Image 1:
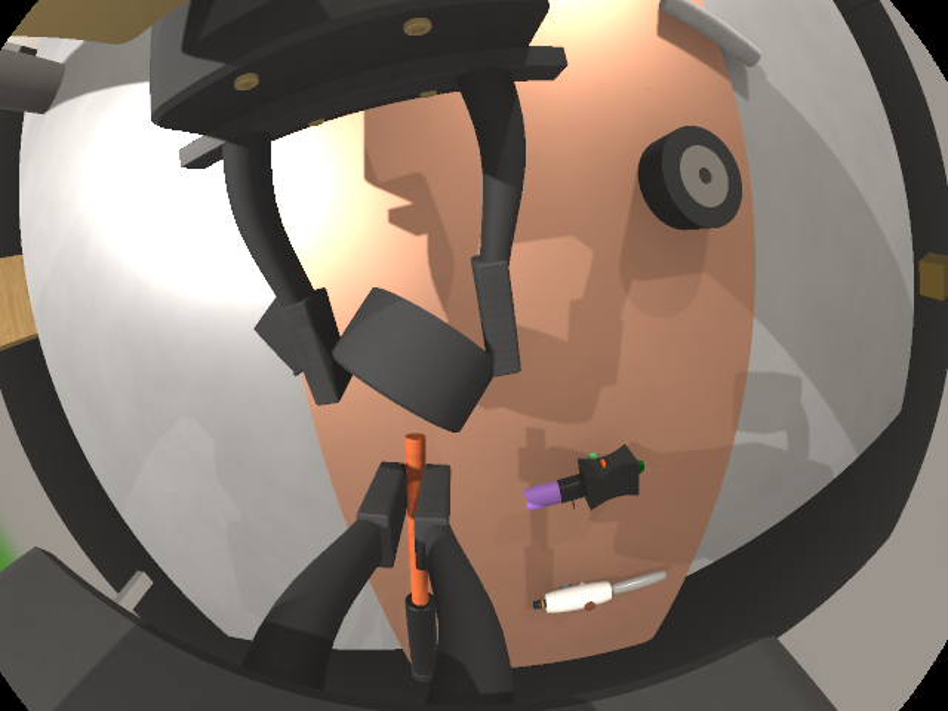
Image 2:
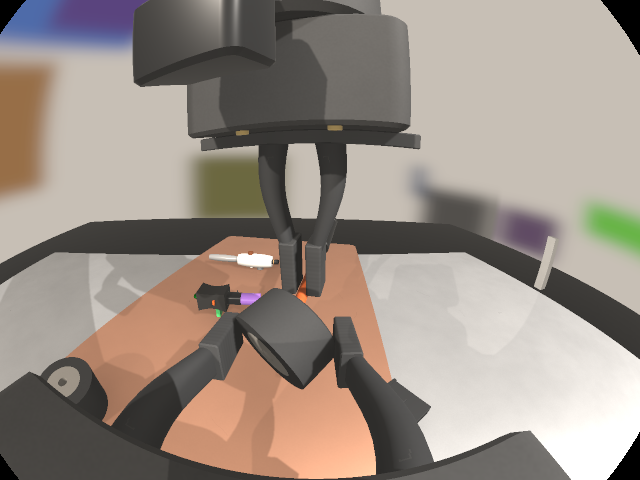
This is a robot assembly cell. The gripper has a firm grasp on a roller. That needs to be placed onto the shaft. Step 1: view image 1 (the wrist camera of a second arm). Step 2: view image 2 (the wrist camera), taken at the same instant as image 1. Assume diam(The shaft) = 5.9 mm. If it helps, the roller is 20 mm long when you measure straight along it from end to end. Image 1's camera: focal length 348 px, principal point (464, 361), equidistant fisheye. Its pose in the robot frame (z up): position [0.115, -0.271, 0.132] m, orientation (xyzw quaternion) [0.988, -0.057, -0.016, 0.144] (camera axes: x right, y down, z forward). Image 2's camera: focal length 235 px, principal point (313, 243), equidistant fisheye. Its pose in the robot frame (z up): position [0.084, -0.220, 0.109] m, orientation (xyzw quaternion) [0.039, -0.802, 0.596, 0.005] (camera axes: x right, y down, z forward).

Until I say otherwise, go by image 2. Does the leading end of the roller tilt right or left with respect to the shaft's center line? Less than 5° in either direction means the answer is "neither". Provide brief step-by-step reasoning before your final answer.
Leading end at (301, 324)
20 mm back along its center line: (268, 354)
If it were straight, that would be at (288, 359)
The difference has a component of 21.6 px left
At about 2.54 px/mm, that's 21.6 / 2.54 = 8.5 mm
Its back end leans asin(8.5 / 20) = 25° that way, so its leading end points right
Final answer: Right

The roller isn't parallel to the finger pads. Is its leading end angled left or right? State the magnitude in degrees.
Right, 41°

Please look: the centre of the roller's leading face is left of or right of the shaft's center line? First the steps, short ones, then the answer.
Leading end at (301, 324), shaft at (297, 307)
Gap along the axis ≈ 12.7 mm
Pushed straight on, it lands at (307, 305)
Its miss has a component of 9.3 px right
Scale that way ≈ 2.06 px/mm
Offset = 9.3 / 2.06 = 4.5 mm
Final answer: Right

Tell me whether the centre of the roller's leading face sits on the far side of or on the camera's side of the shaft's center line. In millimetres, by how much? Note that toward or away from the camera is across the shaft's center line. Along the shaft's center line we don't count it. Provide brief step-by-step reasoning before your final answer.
Image 2: leading end at (301, 324), shaft at (297, 307)
Image 1: leading end at (394, 393), shaft at (415, 436)
Let g be the gap along the axis, d the offset away from image 2's camera, and s the offset to the right in image 2
s ≈ 4.5 mm
In image 2 it looks 6.2 mm out along the axis: 0.71 g + 0.71 d - 0.02 s = 6.2
In image 1 it looks 11.5 mm out along the axis: 0.95 g + 0.3 d + 0.13 s = 11.5
Solving: g = 12.7 mm, d = -3.8 mm
Final answer: Camera's side, 3.8 mm

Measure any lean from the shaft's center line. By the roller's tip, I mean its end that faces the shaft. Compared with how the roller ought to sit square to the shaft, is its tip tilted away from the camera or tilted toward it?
Toward it

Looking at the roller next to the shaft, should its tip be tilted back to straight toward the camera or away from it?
Its tip should be tilted back away from the camera.
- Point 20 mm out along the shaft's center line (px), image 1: (415, 366)
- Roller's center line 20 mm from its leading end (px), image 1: (433, 331)
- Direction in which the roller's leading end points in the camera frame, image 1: [-0.52, 0.85, -0.10]
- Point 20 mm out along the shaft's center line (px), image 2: (285, 337)
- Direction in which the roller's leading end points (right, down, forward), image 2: [0.66, -0.49, 0.56]
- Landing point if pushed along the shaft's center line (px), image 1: (395, 438)

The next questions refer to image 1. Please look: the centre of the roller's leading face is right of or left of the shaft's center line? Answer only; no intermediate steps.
Left

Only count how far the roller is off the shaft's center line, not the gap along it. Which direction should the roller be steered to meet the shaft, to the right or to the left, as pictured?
It should be steered to the right.
